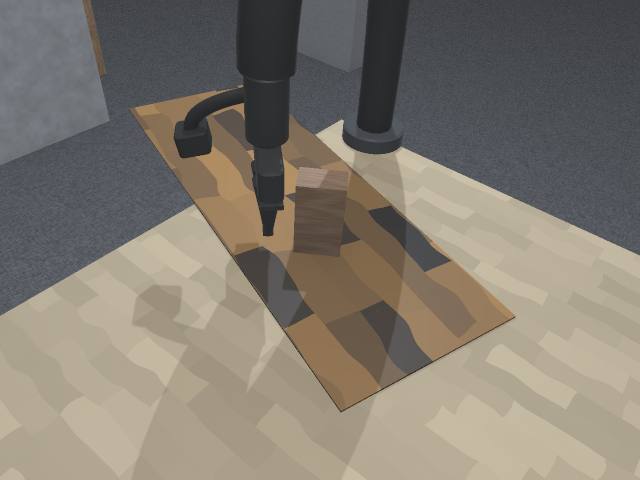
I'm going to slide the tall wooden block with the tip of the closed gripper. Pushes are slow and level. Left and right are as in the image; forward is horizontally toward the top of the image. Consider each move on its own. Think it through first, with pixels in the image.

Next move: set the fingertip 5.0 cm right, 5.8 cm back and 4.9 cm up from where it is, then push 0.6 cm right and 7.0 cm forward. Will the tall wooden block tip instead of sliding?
Center of mass: (320, 213)
Path: (315, 236) to (321, 192)
The push is 7.0 cm up, and the edge of the base is 1.7 cm past the center of mass.
Tipping takes table friction over about 0.2, and most tables have more.
Answer: Yes.

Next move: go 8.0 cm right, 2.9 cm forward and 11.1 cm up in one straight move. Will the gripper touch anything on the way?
Path of the gripper's tip: (267, 232) to (349, 134)
Height above the table: 2.1 cm to 13.2 cm
After 3.0 cm, a finger hits the tall wooden block at (295, 185).
Answer: Yes.

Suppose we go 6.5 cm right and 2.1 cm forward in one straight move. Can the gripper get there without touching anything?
Path of the gripper's tip: (267, 232) to (327, 223)
Height above the table: 2.1 cm to 2.1 cm
After 1.3 cm, a finger hits the tall wooden block at (295, 185).
Answer: No.
